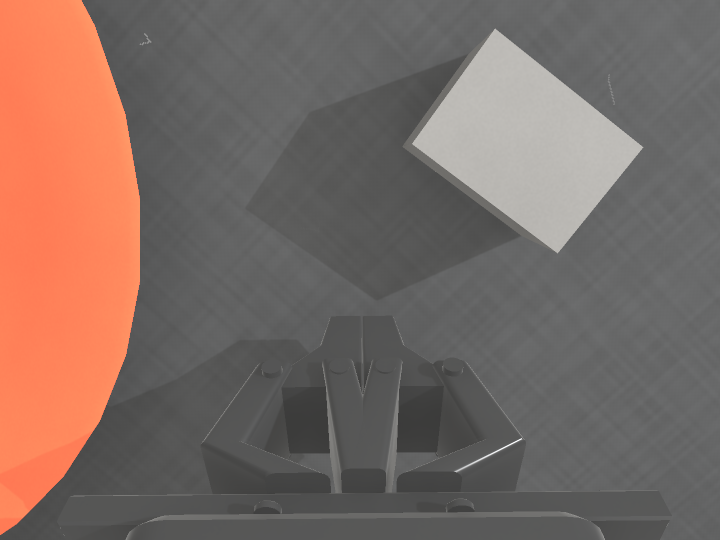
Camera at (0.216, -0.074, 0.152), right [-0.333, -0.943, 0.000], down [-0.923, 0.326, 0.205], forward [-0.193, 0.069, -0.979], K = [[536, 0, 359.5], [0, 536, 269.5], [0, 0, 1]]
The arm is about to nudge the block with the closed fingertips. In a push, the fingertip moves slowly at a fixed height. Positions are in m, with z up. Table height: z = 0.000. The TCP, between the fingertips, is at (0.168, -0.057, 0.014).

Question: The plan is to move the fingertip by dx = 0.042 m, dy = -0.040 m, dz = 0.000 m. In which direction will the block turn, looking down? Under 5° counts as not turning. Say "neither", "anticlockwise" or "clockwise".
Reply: clockwise
